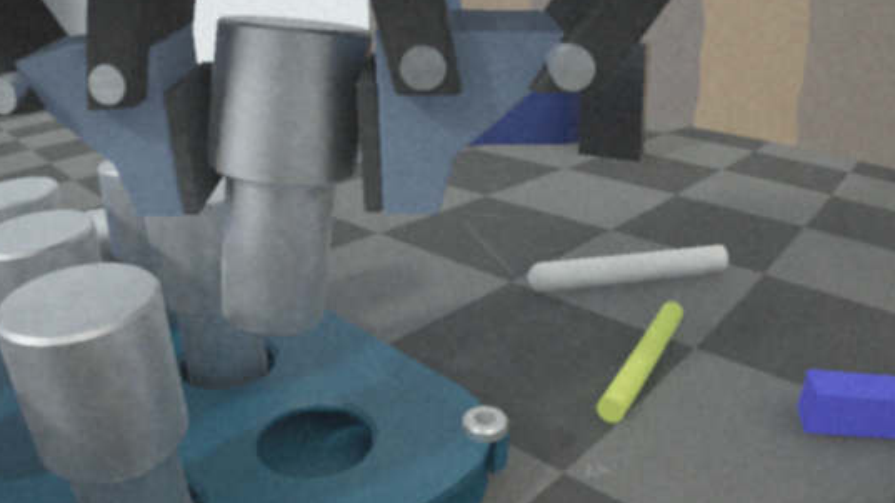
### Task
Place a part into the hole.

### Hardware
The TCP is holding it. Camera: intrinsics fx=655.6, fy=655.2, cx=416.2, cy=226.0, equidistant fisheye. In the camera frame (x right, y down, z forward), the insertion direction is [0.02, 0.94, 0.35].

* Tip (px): [272, 315]
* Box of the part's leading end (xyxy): [228, 294, 316, 338]
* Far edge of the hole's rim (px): [307, 402]
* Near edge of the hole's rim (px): [319, 473]
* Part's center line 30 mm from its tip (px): [287, 99]
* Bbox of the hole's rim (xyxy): [255, 401, 372, 474]
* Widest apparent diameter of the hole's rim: 118 px
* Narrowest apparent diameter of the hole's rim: 72 px
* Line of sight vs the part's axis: 61 degrees
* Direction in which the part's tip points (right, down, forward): [-0.14, 0.93, 0.34]
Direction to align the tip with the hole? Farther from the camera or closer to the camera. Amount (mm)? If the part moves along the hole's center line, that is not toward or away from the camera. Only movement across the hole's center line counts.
Closer, 5 mm
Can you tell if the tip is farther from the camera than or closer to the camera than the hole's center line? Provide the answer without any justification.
Farther
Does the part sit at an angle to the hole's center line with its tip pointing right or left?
Left
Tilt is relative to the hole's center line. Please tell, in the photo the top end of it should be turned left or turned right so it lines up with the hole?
left
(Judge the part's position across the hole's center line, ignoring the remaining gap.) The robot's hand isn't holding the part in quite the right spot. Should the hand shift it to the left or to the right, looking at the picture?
It should shift it to the right.
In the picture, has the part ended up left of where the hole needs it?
Yes
